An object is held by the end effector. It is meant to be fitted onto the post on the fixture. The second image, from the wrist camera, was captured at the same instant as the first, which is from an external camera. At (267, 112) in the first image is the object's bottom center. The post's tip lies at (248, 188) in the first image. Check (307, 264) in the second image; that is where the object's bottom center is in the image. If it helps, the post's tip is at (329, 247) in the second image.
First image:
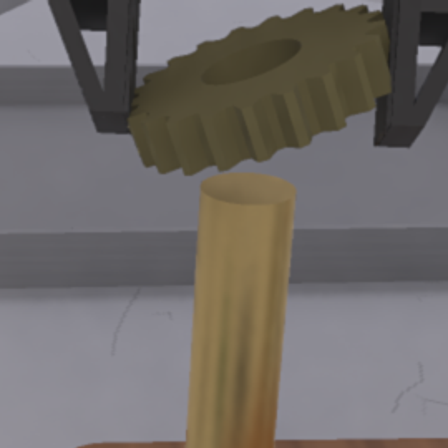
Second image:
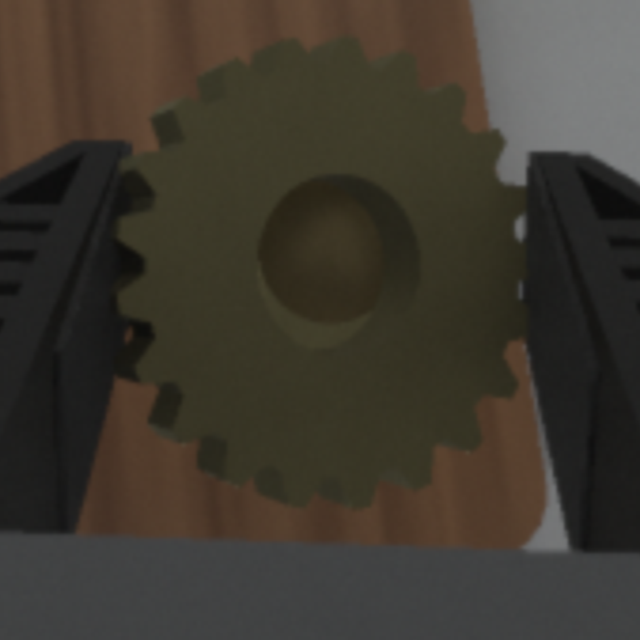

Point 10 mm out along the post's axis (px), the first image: (253, 119)
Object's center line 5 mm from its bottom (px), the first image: (256, 79)
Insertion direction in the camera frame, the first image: [-0.03, 0.87, 0.50]
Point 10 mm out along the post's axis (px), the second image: (330, 247)
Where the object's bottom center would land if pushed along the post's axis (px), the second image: (309, 263)
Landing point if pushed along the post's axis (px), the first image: (261, 185)

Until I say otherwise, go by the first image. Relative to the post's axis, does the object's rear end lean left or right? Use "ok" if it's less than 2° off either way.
Left

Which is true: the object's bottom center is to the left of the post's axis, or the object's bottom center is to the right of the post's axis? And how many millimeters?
1.9 mm right

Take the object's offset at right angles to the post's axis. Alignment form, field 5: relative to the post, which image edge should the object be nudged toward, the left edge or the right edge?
Left edge

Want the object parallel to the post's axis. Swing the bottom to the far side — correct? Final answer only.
No

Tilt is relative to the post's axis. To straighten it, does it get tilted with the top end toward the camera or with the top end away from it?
Top away

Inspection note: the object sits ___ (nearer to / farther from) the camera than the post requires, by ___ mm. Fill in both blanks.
Farther from, 1.5 mm

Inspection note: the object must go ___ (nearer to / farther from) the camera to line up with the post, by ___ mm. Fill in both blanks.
Nearer to, 1.5 mm
